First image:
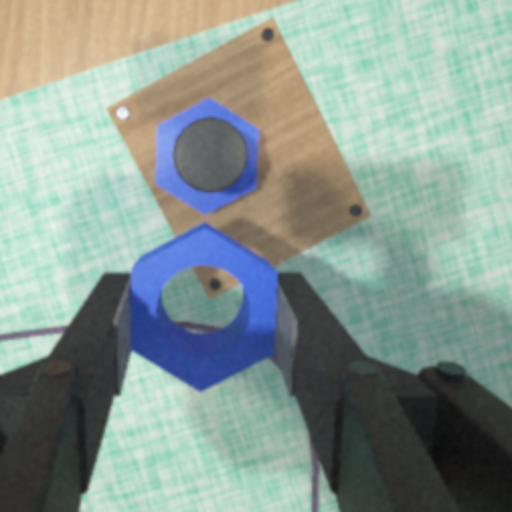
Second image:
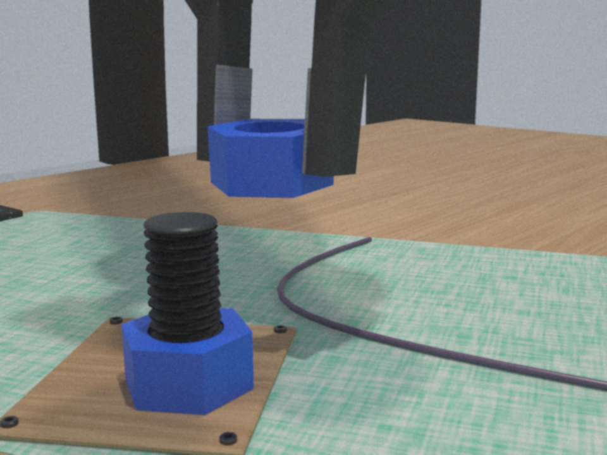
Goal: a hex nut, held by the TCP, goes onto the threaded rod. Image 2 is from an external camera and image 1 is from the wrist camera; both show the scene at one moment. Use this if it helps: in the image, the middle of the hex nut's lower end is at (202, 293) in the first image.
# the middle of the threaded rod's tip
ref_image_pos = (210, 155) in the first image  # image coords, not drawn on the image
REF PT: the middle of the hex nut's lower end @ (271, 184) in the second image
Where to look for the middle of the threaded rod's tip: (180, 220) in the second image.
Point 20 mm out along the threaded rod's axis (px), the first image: (213, 153)
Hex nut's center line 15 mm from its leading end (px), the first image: (202, 306)
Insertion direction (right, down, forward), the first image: [0.00, -0.10, 0.99]
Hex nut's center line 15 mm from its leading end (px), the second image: (270, 142)
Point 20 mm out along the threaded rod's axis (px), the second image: (177, 157)
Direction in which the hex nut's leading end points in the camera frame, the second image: [0.02, 0.96, 0.29]
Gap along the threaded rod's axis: 0.0046 m
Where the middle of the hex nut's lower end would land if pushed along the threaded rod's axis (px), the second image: (271, 197)
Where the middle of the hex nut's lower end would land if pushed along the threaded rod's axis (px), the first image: (202, 289)
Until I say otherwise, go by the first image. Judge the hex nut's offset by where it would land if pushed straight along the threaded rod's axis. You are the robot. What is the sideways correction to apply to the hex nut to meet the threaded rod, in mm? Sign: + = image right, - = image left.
+2.6 mm
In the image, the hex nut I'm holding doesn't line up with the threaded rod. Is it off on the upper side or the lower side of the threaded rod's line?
lower
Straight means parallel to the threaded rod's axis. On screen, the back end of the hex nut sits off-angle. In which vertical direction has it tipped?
Up
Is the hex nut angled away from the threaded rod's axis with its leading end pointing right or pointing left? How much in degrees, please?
1° right
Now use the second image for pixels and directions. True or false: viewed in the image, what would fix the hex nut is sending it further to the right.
False
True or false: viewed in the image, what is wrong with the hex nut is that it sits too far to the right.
True
